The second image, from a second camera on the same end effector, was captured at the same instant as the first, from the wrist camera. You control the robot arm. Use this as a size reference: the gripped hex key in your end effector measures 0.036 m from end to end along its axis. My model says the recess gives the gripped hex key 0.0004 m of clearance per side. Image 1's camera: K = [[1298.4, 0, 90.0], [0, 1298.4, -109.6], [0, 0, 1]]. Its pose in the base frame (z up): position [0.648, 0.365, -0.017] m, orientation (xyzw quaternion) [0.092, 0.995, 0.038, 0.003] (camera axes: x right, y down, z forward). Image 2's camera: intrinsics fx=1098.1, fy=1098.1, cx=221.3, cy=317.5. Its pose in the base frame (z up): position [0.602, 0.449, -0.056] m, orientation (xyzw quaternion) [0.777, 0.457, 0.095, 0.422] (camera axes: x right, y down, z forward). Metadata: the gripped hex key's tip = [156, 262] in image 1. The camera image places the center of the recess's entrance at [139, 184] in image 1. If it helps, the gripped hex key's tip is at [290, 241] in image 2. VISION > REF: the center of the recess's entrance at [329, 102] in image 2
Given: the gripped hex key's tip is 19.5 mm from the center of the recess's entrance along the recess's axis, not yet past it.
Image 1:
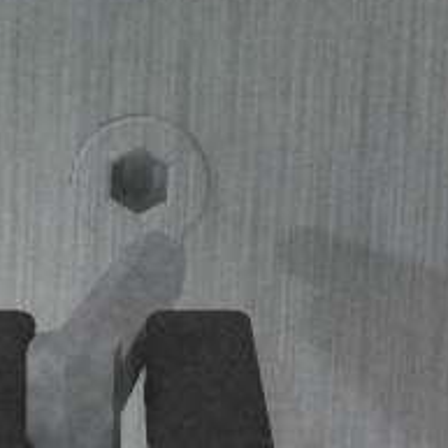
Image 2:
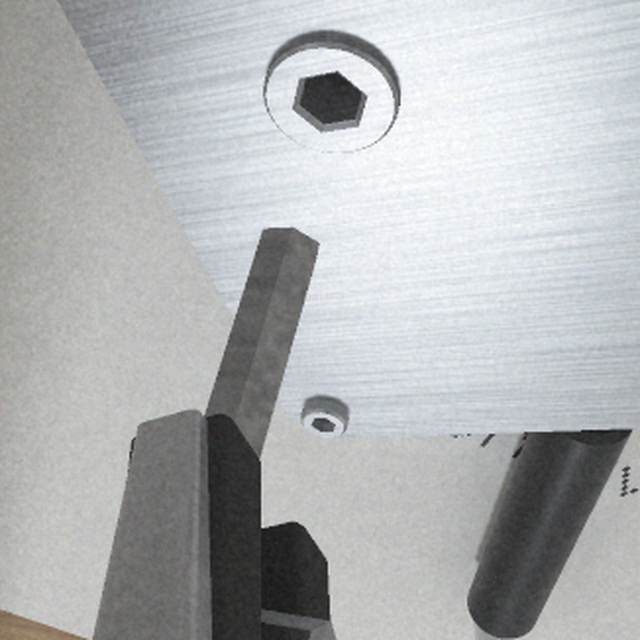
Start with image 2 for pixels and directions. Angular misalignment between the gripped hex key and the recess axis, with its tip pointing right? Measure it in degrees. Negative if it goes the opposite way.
1
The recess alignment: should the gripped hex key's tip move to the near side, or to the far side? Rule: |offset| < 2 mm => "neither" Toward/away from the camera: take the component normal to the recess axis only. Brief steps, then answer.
Image 2: tip at [290, 241], recess at [329, 102]
Image 1: tip at [156, 262], recess at [139, 184]
Let g be the gap along the axis, d the offset away from image 2's camera, and s the offset to the right in image 2
s ≈ 0.1 mm
In image 2 it looks 11.7 mm out along the axis: 0.63 g + 0.78 d = 11.7
In image 1 it looks 6.3 mm out along the axis: 0.3 g - 0.62 d + 0.73 s = 6.3
Solving: g = 19.4 mm, d = -0.7 mm
So: neither
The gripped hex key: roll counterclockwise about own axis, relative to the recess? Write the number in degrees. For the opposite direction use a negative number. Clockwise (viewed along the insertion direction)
2
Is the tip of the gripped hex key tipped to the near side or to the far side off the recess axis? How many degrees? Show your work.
If it were straight, the gripped hex key would be seen about 46° from end-on
It's seen about 60° from end-on
Its back end leans 60 - 46 = 14° to the far side, so its tip points to the near side
So: near side, 14°
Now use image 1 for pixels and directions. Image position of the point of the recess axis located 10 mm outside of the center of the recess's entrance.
[143, 218]
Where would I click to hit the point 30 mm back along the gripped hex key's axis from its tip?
[85, 375]
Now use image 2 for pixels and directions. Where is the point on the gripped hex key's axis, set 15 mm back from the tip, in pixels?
[242, 403]
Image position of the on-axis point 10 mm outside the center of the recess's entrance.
[309, 172]
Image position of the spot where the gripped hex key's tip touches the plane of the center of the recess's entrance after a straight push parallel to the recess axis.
[331, 96]
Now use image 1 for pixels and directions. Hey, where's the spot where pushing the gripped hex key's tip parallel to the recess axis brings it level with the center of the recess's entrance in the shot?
[145, 189]
